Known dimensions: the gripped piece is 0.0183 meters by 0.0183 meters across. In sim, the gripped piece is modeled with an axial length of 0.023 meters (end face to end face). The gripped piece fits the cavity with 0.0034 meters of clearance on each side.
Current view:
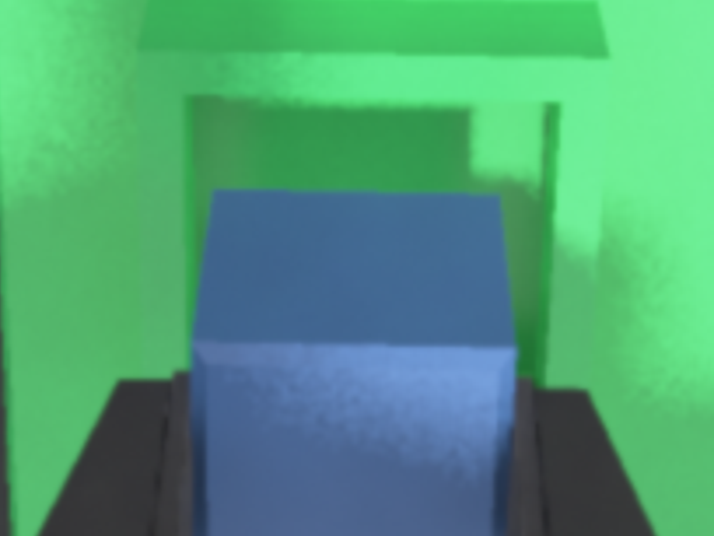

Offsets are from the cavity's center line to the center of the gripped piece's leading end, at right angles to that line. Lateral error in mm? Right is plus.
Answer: -0.9 mm
